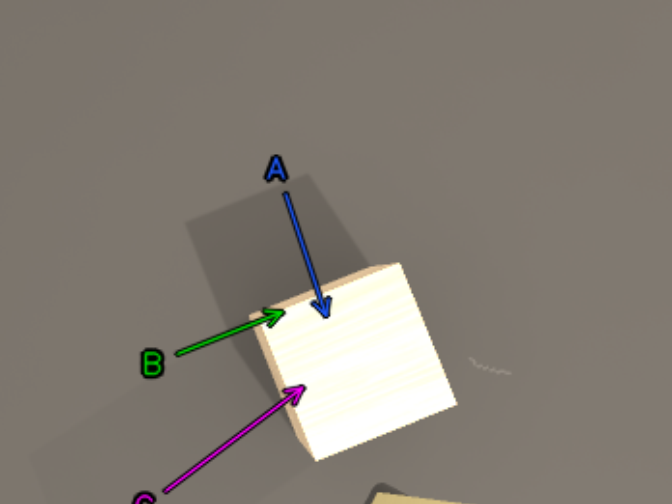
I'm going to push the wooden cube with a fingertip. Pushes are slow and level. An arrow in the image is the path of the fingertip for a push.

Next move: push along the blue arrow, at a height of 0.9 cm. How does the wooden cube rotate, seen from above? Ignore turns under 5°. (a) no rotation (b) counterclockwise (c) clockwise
a
